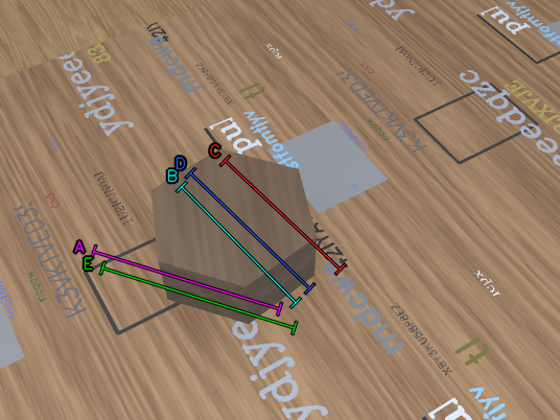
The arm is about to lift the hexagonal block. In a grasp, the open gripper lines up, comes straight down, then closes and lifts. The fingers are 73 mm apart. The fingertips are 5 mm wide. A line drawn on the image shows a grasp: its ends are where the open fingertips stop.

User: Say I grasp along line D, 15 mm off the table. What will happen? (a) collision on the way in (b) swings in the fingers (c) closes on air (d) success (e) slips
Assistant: d
